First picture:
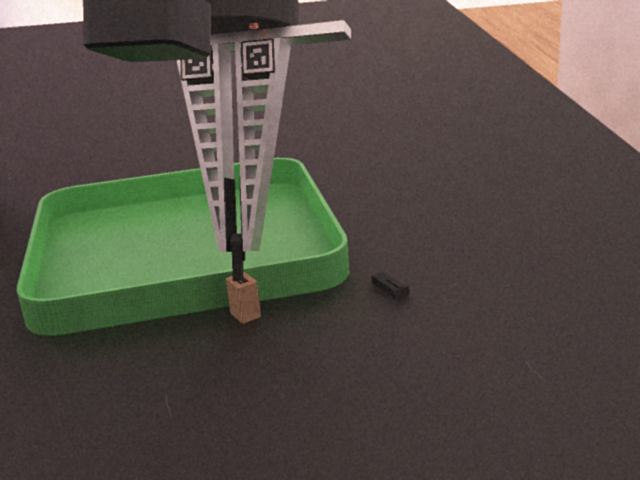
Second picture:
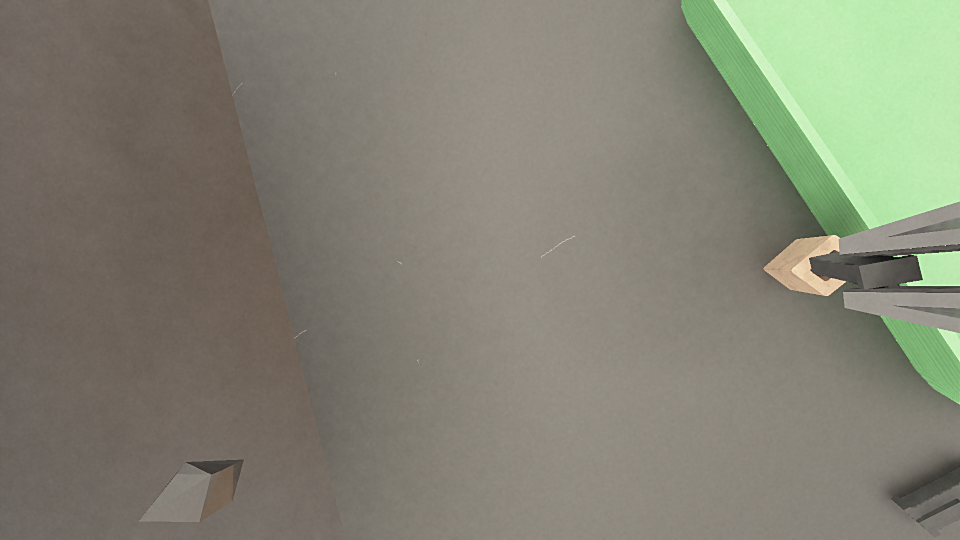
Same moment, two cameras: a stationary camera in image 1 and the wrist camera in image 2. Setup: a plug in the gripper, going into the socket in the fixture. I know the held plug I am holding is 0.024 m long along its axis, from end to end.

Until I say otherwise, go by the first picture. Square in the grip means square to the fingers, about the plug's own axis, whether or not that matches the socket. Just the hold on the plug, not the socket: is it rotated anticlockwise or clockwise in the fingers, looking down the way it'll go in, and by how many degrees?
Anticlockwise, 11°
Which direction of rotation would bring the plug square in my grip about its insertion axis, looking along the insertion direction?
Clockwise
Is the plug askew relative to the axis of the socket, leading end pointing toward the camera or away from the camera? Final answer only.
Away
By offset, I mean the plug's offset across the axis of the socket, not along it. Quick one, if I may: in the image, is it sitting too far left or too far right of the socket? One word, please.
left
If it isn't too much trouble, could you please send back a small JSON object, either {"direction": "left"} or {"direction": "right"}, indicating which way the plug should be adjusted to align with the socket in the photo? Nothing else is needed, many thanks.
{"direction": "right"}
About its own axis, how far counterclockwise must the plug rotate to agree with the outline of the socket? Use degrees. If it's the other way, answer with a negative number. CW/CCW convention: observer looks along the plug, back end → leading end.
34
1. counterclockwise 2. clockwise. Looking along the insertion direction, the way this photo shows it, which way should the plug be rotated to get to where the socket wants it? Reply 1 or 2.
1
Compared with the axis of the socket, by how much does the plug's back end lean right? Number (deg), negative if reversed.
5
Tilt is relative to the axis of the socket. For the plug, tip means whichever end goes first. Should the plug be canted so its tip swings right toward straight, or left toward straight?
Right
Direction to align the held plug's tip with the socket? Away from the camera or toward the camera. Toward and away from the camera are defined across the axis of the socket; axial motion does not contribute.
Away
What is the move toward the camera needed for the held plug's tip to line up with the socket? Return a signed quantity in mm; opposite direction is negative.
-0.8
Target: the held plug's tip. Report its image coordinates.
[238, 278]
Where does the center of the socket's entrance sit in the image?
[241, 280]
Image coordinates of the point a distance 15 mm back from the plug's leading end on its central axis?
[237, 252]
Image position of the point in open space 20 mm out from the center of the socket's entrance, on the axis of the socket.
[236, 245]
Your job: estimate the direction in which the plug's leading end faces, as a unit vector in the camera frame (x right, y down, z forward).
[-0.01, 0.90, 0.44]
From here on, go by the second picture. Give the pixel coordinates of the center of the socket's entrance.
[830, 265]
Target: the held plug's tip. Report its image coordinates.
[827, 262]
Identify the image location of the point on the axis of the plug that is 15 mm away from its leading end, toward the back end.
[863, 268]
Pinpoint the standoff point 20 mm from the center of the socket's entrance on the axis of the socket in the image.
[879, 267]
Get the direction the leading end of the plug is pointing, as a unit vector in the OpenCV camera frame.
[0.36, -0.12, 0.92]
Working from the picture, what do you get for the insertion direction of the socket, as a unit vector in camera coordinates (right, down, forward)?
[0.38, -0.03, 0.93]
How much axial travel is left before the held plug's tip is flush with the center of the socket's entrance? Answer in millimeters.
1.8 mm
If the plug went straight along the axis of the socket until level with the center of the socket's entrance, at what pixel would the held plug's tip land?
[824, 262]
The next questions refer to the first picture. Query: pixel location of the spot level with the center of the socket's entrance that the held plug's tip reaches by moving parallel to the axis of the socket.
[238, 281]
